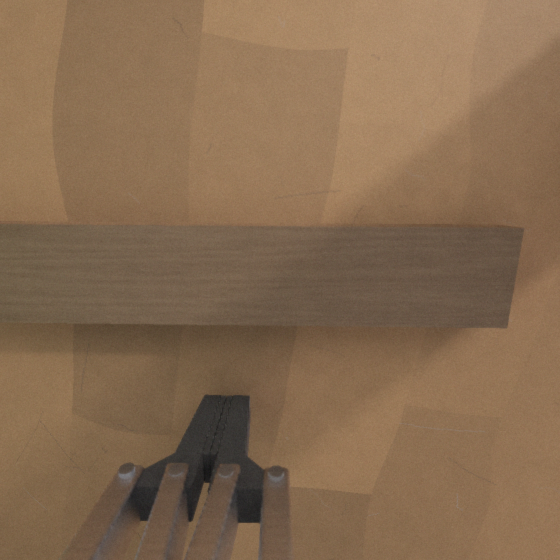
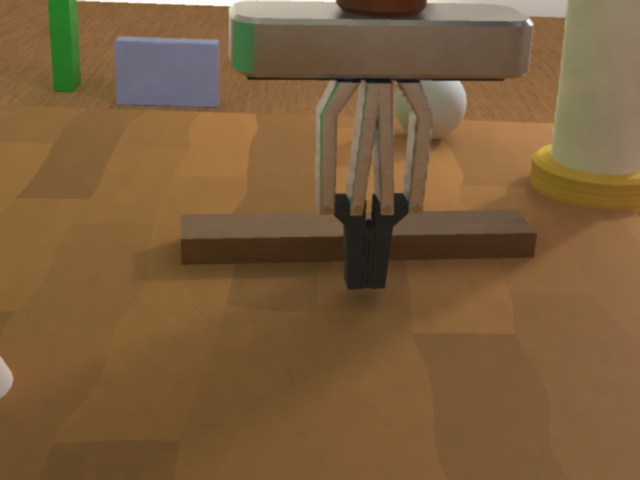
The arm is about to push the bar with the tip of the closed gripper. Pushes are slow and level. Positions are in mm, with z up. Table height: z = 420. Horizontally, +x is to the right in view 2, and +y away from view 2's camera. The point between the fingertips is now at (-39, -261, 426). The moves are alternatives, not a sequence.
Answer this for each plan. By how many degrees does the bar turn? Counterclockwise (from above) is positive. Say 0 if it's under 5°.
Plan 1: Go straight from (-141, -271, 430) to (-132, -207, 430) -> -13
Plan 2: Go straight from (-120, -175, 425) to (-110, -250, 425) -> 30
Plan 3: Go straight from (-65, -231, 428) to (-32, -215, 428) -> 0
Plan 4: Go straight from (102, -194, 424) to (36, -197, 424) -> 0
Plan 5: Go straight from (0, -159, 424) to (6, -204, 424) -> -18
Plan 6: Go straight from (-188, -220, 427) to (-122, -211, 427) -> 0
